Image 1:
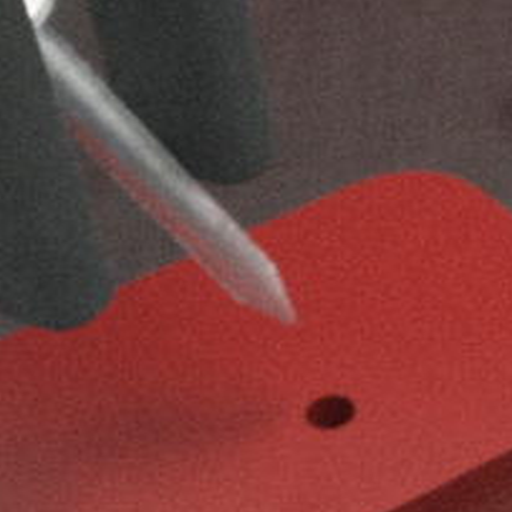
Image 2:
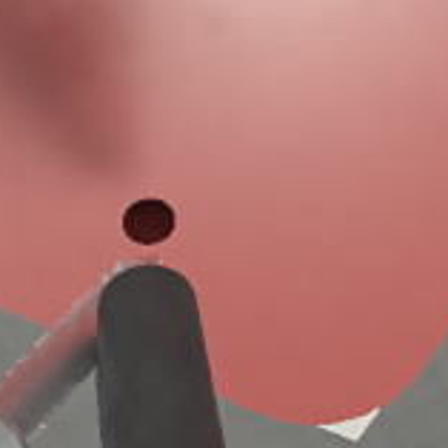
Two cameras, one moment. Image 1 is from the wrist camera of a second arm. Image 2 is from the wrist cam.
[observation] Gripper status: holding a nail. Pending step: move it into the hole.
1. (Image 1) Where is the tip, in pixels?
(292, 321)

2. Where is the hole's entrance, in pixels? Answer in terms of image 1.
(330, 412)

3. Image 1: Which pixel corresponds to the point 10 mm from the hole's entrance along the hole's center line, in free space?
(316, 346)

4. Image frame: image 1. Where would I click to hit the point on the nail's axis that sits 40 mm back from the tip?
(68, 89)

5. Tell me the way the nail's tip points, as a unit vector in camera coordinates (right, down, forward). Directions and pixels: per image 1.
[0.53, 0.51, 0.68]

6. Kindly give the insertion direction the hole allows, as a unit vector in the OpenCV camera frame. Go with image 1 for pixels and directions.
[0.19, 0.76, 0.62]

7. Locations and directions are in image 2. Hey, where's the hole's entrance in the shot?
(149, 221)

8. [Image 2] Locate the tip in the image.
(158, 257)

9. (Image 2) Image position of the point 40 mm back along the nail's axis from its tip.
(9, 414)

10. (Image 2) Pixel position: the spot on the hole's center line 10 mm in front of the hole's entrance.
(156, 267)

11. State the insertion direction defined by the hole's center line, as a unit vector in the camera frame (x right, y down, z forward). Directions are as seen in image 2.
[-0.01, -0.53, 0.85]

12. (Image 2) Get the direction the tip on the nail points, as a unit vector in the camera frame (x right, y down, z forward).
[0.38, -0.35, 0.86]

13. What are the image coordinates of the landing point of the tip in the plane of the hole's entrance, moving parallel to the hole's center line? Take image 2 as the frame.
(149, 199)

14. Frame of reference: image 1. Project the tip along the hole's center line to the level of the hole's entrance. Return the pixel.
(310, 405)

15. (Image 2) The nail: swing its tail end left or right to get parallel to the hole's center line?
right

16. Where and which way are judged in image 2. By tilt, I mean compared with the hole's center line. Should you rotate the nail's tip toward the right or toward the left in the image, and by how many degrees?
Toward the left, 21°

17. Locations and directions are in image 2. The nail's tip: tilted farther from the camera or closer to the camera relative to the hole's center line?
farther

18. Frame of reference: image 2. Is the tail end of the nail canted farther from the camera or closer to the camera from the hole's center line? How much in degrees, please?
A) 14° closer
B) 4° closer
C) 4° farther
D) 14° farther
A

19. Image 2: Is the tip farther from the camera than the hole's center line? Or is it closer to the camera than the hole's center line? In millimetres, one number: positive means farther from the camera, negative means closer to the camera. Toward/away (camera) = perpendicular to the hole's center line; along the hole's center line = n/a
-2.7

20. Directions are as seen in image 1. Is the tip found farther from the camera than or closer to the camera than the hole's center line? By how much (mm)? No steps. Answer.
farther, 1.9 mm
